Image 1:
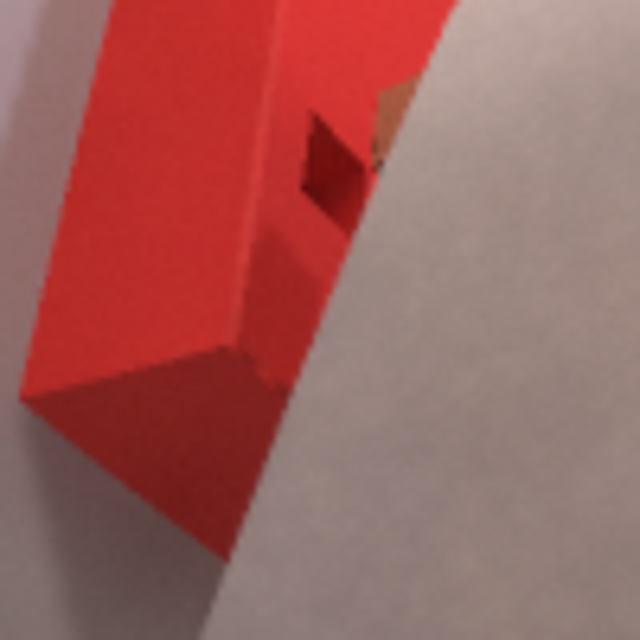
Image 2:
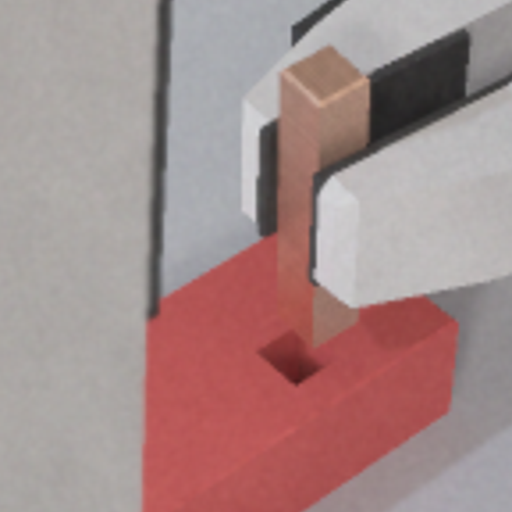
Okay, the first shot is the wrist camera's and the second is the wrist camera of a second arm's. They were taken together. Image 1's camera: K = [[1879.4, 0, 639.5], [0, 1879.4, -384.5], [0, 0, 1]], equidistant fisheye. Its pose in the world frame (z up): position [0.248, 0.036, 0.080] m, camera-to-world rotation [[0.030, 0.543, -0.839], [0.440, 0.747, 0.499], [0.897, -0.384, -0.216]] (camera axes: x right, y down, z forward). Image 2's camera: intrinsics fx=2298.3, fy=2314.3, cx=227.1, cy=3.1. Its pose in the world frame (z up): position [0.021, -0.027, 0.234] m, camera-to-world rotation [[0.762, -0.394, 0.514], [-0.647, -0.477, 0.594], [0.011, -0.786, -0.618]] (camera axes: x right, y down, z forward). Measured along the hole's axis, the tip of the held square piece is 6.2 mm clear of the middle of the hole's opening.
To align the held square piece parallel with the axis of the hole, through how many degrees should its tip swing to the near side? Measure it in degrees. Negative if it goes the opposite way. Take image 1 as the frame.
-0.6

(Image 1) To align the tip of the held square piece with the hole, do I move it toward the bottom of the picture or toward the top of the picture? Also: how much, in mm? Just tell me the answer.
up, 0.3 mm

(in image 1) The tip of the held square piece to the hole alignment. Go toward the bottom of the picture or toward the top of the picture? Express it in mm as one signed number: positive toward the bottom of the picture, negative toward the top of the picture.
-0.3

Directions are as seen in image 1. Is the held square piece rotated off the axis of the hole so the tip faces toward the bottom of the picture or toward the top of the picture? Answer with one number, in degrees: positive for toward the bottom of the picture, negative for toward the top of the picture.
5.3

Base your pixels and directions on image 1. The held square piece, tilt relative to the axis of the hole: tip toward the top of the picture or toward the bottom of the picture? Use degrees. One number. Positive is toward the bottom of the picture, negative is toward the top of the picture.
5.3

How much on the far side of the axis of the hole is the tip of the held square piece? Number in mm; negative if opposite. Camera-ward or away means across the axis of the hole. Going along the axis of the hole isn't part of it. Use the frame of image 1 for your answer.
-2.2
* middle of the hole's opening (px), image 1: (336, 179)
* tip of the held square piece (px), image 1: (399, 164)
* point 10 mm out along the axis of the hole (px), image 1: (457, 139)
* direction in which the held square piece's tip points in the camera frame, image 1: [-0.87, 0.47, 0.18]
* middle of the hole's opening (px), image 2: (297, 354)
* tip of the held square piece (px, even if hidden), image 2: (317, 319)
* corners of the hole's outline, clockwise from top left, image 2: (255, 351), (300, 323), (340, 357), (295, 386)
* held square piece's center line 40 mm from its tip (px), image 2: (324, 96)
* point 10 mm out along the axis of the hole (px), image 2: (300, 299)
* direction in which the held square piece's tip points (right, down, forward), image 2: [0.01, 0.73, 0.69]
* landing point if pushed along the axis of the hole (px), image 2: (315, 353)
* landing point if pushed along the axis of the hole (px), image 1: (324, 188)

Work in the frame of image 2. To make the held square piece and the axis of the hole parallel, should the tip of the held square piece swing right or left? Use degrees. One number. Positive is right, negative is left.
-0.7
